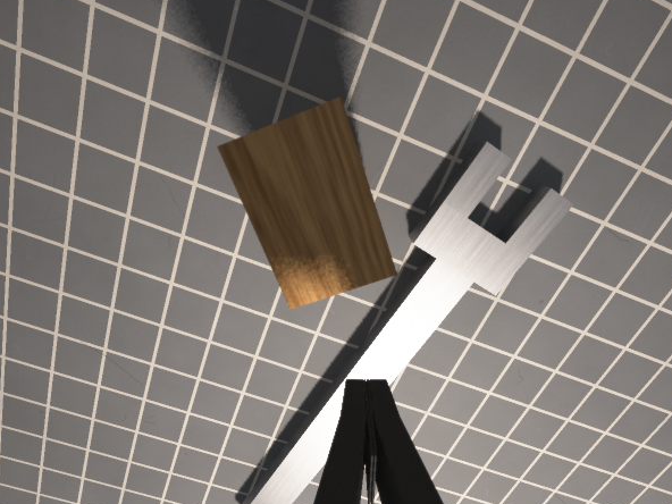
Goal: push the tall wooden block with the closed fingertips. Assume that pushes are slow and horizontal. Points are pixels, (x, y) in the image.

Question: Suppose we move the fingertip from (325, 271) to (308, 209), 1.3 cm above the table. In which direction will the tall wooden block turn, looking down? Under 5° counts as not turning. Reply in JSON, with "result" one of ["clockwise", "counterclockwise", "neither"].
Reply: {"result": "clockwise"}
